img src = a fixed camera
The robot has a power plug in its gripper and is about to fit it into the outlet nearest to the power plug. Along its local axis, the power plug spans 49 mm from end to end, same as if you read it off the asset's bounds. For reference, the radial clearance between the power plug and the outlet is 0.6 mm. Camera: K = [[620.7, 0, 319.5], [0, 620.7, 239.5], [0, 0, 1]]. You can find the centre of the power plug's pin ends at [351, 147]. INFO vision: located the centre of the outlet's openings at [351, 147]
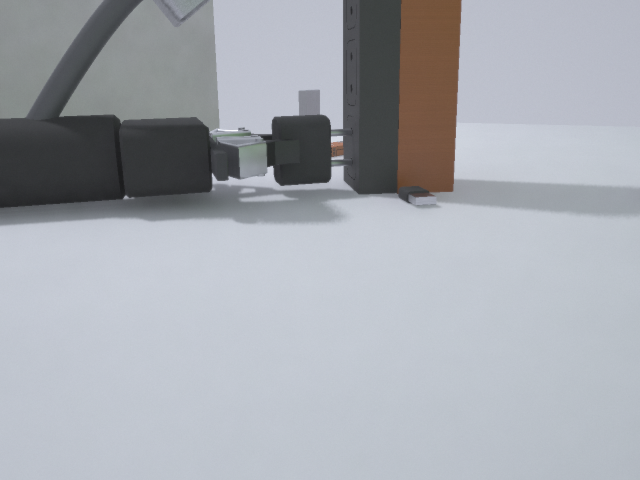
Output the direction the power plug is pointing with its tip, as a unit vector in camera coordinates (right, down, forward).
[0.96, -0.09, 0.26]
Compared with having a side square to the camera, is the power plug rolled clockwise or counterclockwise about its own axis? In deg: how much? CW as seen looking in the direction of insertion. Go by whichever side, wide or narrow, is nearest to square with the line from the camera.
Clockwise, 8 deg
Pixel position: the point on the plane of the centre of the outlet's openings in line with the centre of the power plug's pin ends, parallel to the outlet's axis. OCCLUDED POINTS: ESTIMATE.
[352, 147]
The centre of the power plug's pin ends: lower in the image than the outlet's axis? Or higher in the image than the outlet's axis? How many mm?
0 mm
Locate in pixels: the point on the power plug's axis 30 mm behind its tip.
[305, 149]
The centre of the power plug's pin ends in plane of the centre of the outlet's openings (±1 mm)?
Yes
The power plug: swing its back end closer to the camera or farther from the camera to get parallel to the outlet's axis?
Farther
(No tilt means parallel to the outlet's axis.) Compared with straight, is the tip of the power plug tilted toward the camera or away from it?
The tip is tilted 8° away from the camera.
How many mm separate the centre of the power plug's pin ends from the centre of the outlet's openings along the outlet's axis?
0 mm
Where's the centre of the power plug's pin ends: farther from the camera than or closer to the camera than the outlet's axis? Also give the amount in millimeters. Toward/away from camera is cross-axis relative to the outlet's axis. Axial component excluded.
Hard to tell from this view: somewhere between 11 mm closer and 3 mm farther. A closer look or another angle would help.
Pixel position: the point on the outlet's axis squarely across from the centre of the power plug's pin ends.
[350, 147]
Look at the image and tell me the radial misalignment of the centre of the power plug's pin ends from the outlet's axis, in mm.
4 mm
